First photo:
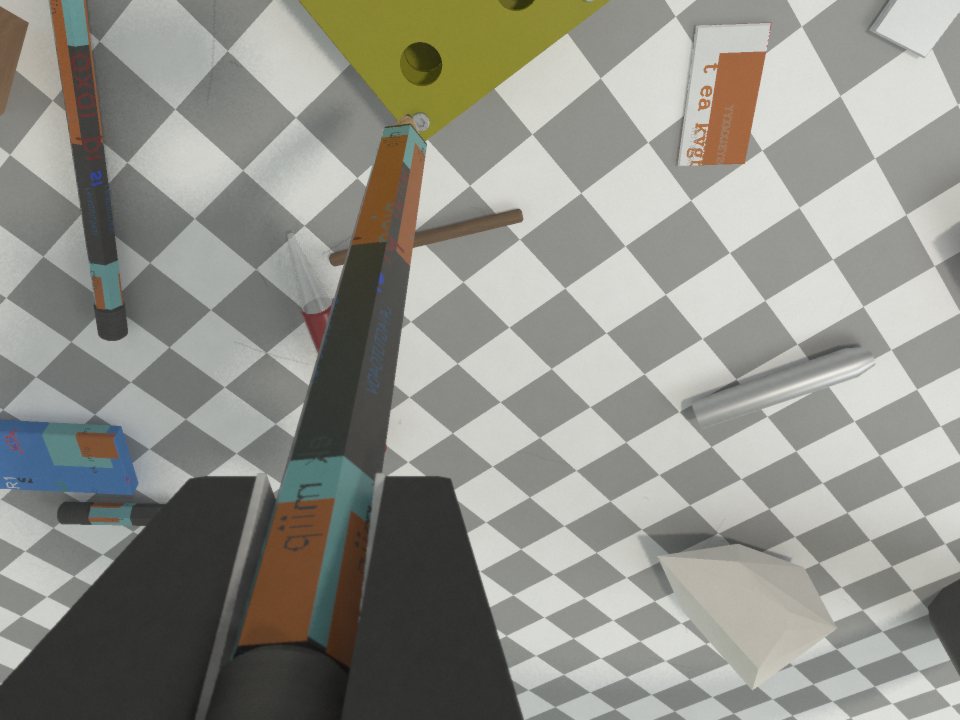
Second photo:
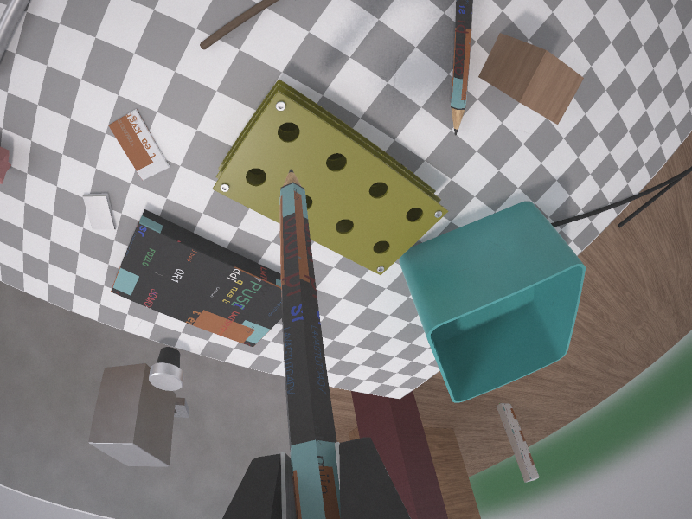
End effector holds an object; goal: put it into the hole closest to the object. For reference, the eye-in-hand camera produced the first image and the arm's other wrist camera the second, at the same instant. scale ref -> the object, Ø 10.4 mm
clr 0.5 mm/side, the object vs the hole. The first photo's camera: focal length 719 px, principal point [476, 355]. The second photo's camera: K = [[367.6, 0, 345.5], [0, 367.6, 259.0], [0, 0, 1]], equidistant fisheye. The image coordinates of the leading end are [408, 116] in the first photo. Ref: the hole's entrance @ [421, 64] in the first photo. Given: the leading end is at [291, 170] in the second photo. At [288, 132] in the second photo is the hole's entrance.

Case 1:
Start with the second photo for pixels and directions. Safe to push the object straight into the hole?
Yes. It's lined up and straight, so push it straight in.
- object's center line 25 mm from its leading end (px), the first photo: [399, 158]
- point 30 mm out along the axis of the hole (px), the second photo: [289, 157]
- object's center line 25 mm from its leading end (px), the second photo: [292, 202]
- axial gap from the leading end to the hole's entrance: 42 mm
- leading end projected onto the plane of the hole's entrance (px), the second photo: [289, 132]
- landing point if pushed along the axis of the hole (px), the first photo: [420, 64]
